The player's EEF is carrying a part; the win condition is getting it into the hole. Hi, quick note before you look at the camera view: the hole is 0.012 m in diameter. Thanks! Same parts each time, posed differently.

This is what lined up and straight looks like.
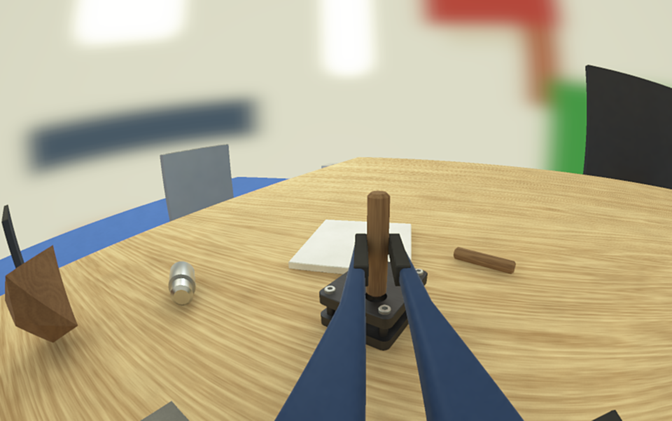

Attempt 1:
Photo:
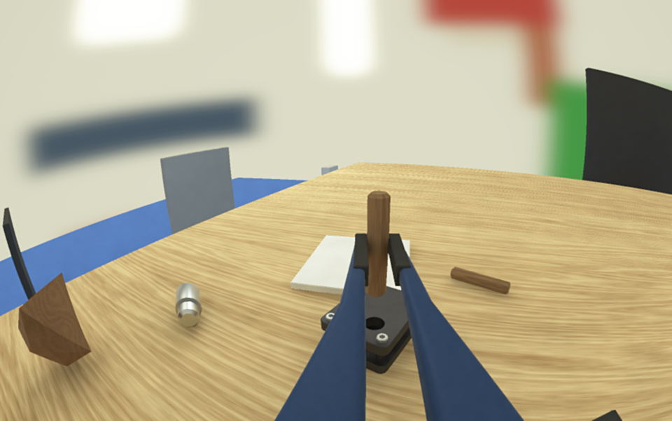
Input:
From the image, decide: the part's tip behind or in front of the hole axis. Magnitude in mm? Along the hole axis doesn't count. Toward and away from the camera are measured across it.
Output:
behind, 0.1 mm
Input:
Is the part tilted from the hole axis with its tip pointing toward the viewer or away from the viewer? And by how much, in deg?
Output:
0°
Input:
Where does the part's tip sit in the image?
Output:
(375, 293)
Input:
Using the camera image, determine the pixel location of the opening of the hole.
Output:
(374, 323)
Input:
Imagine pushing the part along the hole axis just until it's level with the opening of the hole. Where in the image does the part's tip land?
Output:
(374, 323)
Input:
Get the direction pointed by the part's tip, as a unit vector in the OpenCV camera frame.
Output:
[0.02, 0.96, 0.29]
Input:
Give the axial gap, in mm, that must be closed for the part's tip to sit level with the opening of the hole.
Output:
20.5 mm
